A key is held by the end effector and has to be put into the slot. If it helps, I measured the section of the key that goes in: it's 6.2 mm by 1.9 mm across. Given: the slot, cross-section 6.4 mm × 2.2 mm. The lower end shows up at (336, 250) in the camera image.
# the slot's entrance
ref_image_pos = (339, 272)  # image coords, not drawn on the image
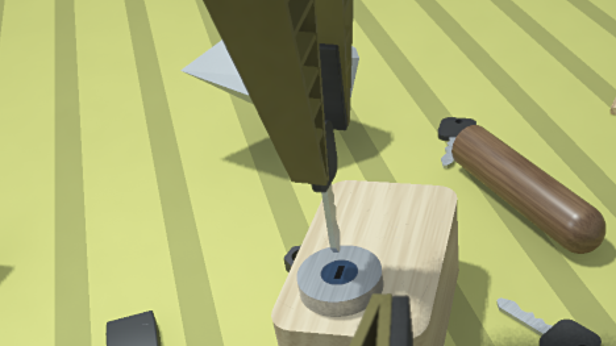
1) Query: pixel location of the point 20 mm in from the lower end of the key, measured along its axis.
(328, 195)
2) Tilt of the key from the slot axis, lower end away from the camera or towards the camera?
towards
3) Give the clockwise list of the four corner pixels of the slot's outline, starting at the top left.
(338, 265), (345, 266), (340, 279), (333, 278)
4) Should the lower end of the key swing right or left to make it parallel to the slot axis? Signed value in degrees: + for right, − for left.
0
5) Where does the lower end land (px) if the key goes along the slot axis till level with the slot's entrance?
(339, 269)
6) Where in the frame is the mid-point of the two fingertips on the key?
(322, 150)
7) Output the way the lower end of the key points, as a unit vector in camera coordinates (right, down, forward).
[0.06, 0.86, 0.51]
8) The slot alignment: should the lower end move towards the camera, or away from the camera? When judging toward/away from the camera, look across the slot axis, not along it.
towards
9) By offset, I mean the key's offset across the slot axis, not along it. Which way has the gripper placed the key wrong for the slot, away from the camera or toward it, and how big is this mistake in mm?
Away from the camera, 1.5 mm.
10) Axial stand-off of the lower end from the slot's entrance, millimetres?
7.7 mm
